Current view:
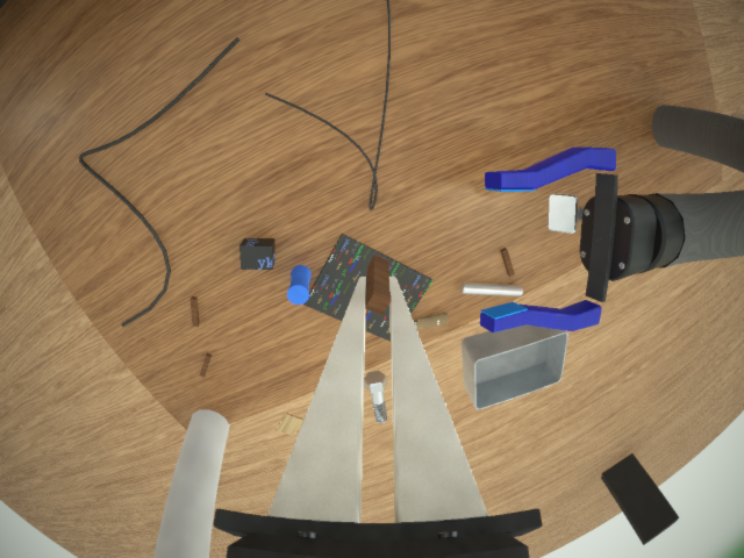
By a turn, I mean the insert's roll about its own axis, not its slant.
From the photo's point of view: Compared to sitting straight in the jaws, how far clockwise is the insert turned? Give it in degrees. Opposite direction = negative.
28

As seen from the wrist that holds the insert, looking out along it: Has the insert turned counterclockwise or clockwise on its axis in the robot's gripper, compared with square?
clockwise

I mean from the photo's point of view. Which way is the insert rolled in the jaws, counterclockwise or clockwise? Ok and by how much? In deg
28° clockwise
